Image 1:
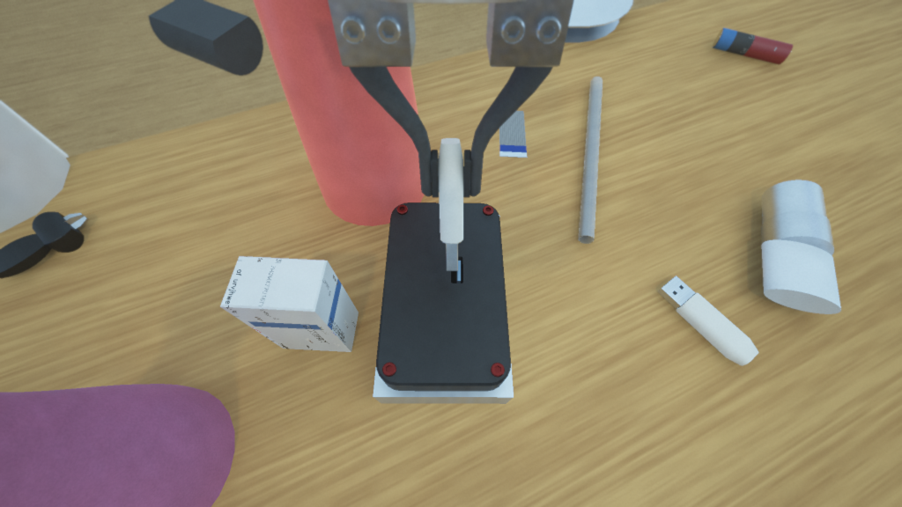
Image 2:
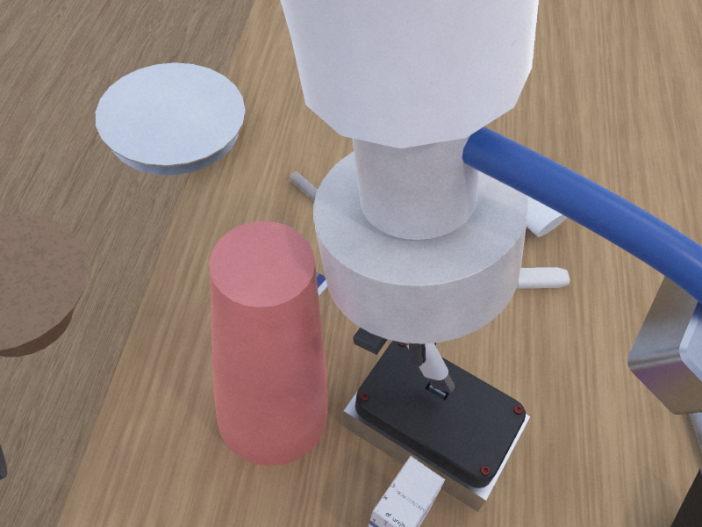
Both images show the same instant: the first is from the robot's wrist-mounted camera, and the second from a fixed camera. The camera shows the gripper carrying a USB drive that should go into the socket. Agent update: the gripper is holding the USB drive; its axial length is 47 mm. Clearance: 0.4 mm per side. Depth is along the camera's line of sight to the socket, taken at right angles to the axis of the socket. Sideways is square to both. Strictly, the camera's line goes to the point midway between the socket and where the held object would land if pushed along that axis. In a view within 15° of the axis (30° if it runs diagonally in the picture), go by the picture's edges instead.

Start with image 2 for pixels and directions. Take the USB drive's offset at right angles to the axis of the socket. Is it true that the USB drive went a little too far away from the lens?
No
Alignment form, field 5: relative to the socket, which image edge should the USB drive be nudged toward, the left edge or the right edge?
Left edge
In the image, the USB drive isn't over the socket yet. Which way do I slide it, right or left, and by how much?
Left, 3 mm
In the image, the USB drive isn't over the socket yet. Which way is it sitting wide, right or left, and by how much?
Right, 3 mm
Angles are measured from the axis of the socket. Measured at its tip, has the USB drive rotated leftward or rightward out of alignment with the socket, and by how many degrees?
Rightward, 33°
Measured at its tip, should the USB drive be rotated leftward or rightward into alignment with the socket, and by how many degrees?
Leftward, 33°
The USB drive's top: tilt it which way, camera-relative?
Toward the camera.
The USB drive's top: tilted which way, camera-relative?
Away from the camera.
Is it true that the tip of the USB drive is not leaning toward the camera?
No
